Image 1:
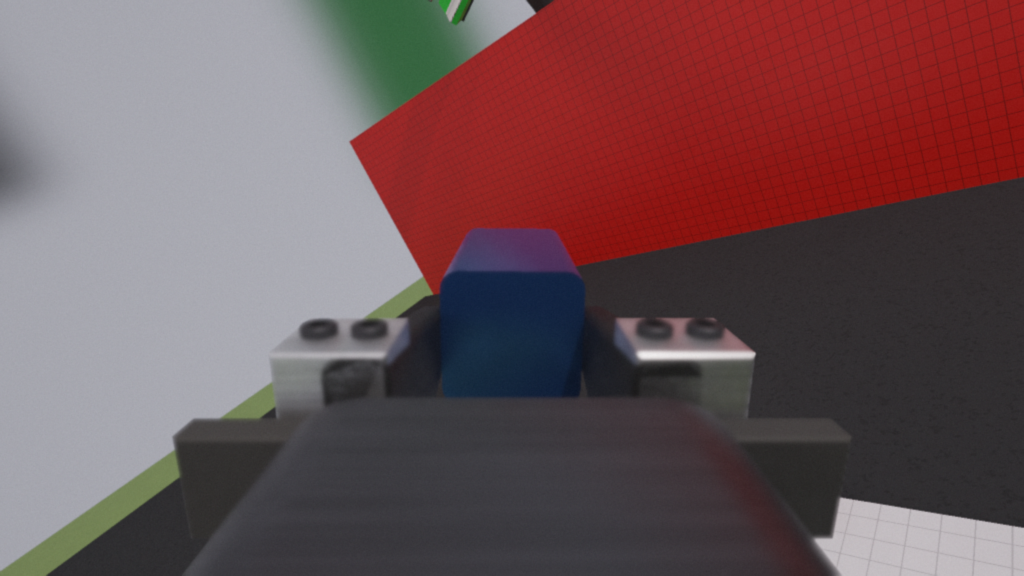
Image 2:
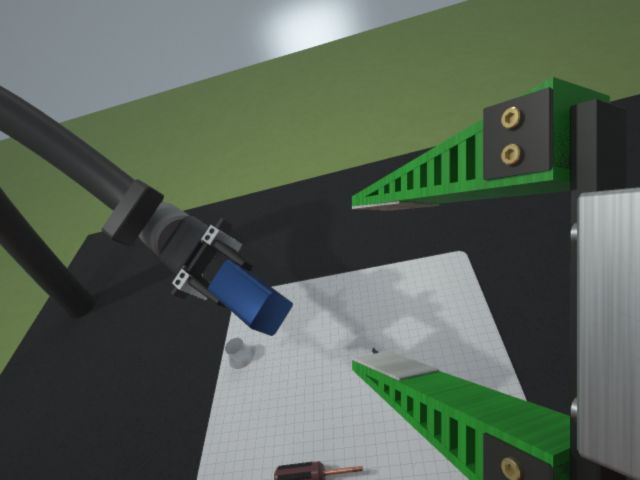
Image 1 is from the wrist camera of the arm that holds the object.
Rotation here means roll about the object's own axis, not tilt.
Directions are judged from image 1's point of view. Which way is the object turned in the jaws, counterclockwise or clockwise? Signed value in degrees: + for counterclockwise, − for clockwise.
-1
